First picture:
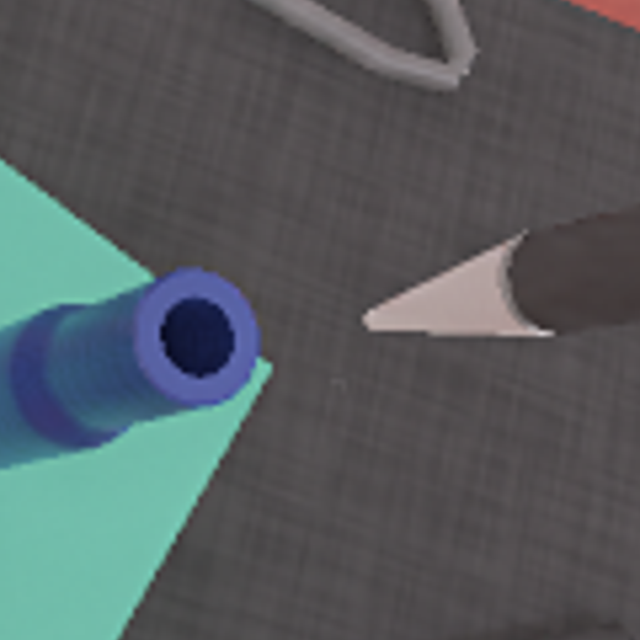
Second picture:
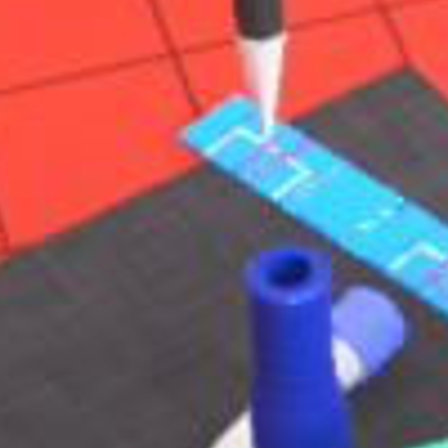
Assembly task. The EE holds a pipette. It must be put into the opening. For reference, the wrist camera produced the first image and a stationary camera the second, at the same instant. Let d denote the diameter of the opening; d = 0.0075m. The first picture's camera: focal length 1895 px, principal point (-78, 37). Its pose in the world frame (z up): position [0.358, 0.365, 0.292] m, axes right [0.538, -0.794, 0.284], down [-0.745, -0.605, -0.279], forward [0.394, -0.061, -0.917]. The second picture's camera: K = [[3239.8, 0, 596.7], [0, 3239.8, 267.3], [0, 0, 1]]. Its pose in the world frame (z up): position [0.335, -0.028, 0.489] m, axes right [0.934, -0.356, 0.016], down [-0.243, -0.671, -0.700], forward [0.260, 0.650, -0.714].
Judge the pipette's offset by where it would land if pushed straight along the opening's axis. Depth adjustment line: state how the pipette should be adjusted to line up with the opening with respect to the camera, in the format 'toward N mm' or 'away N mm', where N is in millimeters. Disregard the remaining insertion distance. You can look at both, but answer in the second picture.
away 2.4 mm
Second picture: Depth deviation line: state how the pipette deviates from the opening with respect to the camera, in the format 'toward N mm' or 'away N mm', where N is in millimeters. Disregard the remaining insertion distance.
toward 2.4 mm
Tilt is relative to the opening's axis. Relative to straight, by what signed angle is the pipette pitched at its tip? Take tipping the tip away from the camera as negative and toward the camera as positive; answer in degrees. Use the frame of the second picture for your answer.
-3°
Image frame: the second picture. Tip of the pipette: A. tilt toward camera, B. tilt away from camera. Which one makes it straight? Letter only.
A
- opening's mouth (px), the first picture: (197, 337)
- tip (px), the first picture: (372, 320)
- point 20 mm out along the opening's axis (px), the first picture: (297, 305)
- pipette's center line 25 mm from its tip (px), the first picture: (576, 276)
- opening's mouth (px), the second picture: (287, 270)
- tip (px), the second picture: (266, 134)
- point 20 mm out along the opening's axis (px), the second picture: (280, 178)
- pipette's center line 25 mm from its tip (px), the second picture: (259, 11)
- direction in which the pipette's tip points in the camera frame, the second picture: [-0.03, 0.67, 0.74]
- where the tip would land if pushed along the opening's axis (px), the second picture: (277, 282)
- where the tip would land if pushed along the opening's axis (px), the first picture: (202, 368)
